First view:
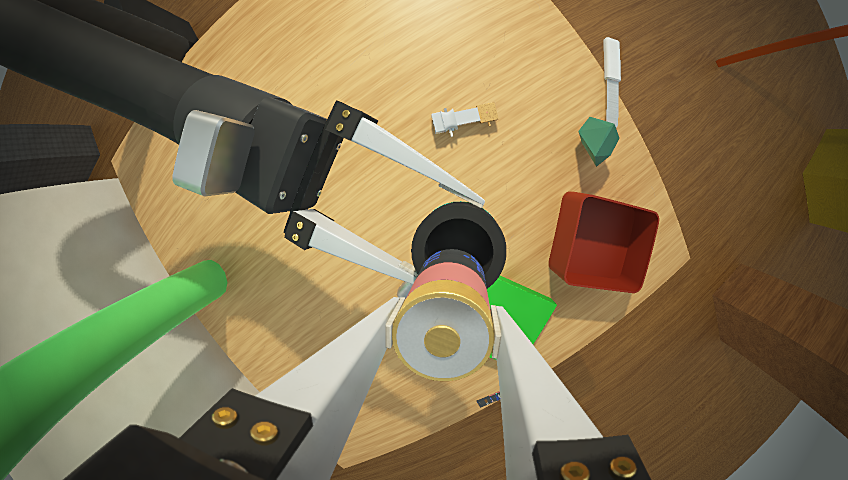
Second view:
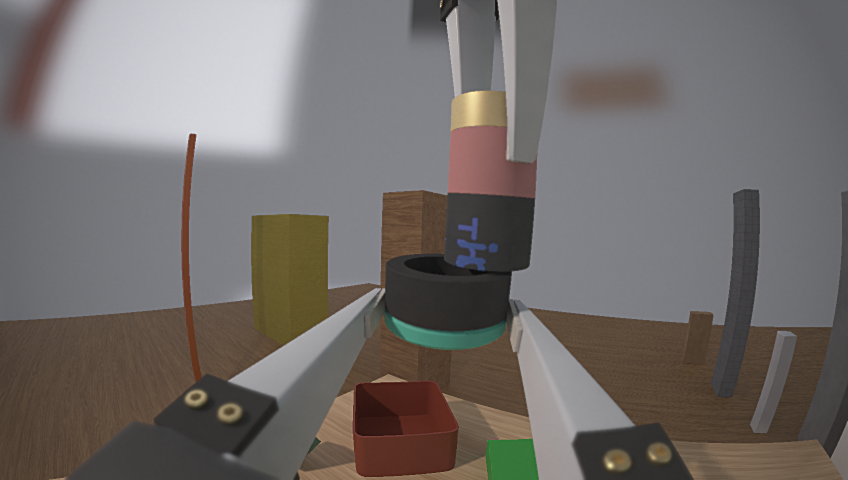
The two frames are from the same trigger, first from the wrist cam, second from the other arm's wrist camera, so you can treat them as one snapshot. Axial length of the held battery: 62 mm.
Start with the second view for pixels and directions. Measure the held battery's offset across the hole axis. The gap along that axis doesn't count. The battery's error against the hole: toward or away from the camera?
Away

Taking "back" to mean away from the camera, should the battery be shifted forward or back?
forward

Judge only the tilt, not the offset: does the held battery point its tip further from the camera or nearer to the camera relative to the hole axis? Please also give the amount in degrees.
0°

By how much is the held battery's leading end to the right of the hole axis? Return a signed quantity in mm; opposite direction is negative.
14

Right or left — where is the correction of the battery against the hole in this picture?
Left

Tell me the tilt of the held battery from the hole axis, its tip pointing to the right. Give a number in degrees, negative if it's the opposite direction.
0
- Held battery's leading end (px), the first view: [451, 281]
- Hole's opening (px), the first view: [458, 252]
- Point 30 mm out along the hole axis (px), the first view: [456, 269]
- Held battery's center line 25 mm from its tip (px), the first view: [448, 299]
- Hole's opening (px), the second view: [449, 264]
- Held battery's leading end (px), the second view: [486, 262]
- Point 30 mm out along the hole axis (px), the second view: [453, 183]
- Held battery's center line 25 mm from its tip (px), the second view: [491, 196]
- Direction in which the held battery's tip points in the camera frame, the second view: [-0.05, 0.99, 0.13]
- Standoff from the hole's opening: 1 mm
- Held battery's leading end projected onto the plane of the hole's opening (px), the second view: [486, 265]
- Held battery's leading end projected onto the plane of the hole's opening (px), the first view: [451, 280]
